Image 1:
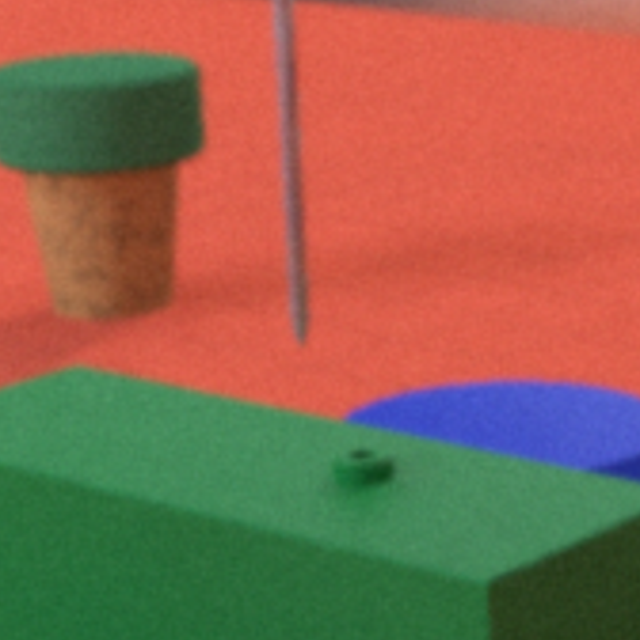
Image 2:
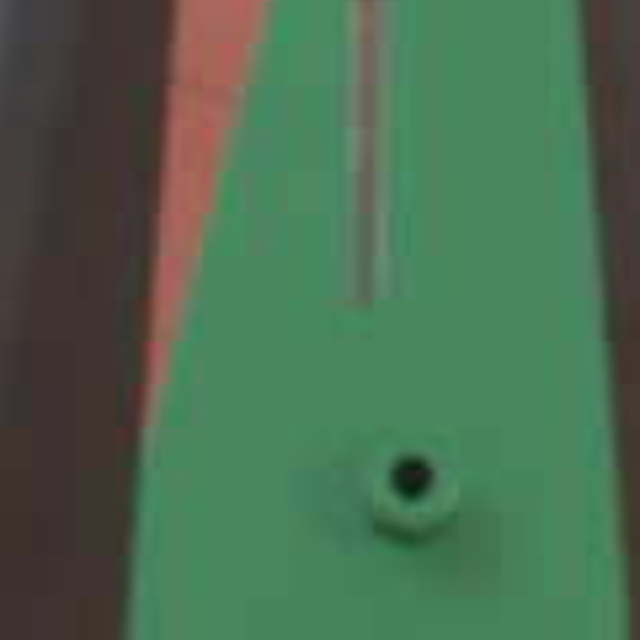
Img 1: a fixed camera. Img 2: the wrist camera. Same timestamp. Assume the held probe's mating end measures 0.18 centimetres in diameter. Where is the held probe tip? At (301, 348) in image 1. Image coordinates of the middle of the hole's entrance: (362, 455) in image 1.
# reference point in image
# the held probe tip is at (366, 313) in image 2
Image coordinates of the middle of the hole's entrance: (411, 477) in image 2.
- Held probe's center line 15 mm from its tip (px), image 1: (293, 191)
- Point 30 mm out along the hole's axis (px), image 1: (346, 145)
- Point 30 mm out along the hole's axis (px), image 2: (416, 211)
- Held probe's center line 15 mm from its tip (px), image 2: (368, 176)
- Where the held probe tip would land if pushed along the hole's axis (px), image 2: (366, 403)
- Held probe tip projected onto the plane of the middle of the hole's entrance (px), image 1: (308, 457)
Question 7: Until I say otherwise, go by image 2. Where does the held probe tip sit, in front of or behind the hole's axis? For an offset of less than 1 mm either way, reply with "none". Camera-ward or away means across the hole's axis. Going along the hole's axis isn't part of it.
Behind
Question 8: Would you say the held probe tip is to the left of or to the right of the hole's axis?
Left
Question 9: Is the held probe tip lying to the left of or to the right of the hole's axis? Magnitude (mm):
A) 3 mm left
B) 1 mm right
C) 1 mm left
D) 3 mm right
A
